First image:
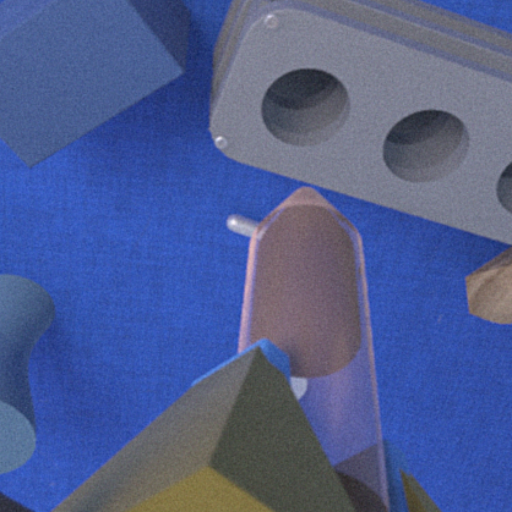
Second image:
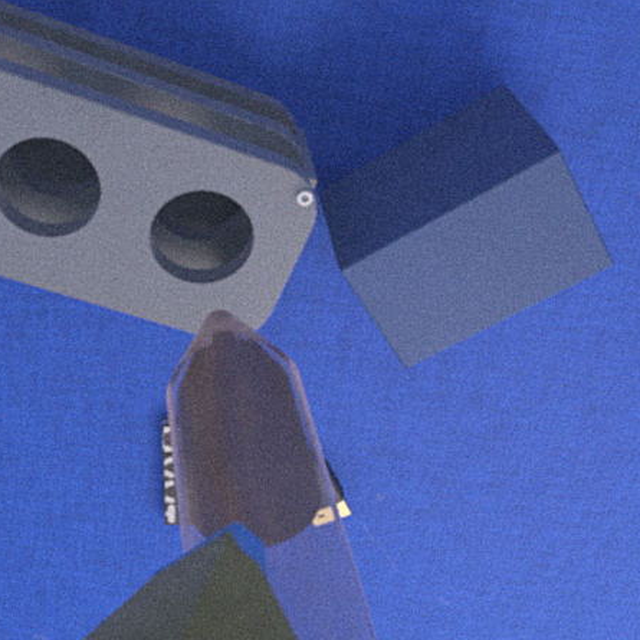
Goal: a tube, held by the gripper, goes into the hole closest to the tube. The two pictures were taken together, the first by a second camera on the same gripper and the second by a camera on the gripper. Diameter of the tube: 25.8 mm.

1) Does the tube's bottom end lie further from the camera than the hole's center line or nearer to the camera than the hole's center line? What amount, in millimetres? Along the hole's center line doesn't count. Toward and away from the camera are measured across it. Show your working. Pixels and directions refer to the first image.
The first image: tip at [306, 197], hole at [305, 108]
The second image: tip at [219, 322], hole at [201, 238]
Let g be the gap along the axis, d the offset away from the first image's camera, and s the offset to the right in the first image
s ≈ -3.8 mm
In the first image it looks 22.3 mm out along the axis: 0.49 g + 0.87 d + 0.01 s = 22.3
In the second image it looks 17.6 mm out along the axis: 0.47 g - 0.87 d + 0.14 s = 17.6
Solving: g = 42.2 mm, d = 1.9 mm
So: 1.9 mm further

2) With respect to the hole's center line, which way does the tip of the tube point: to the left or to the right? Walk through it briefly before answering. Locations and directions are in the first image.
Tip at [306, 197]
50 mm back along its center line: [305, 331]
If it were straight, that would be at [327, 340]
The difference has a component of 19.9 px to the left
At about 5.01 px/mm, that's 19.9 / 5.01 = 4.0 mm
Its rear end leans asin(4.0 / 50) = 5° that way, so its tip points to the right
So: right

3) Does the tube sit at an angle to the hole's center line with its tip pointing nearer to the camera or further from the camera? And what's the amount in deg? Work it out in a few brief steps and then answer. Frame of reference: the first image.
Tip at [306, 197]
50 mm back along its center line: [305, 331]
If it were straight, that would be at [327, 340]
The difference has a component of 11.8 px nearer to the camera
At about 3.58 px/mm, that's 11.8 / 3.58 = 3.3 mm
Its rear end leans asin(3.3 / 50) = 4° that way, so its tip points further from the camera
So: 4 degrees further
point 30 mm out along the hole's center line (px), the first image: [315, 163]
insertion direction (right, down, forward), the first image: [0.00, -0.56, 0.83]
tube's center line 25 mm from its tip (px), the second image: [235, 399]
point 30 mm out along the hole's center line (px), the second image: [203, 301]
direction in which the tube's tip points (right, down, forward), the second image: [-0.09, -0.60, 0.80]
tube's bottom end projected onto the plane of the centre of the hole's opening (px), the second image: [215, 229]
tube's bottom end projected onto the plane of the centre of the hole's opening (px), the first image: [293, 116]

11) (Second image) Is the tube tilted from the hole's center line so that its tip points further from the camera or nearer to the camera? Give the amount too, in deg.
3 degrees nearer
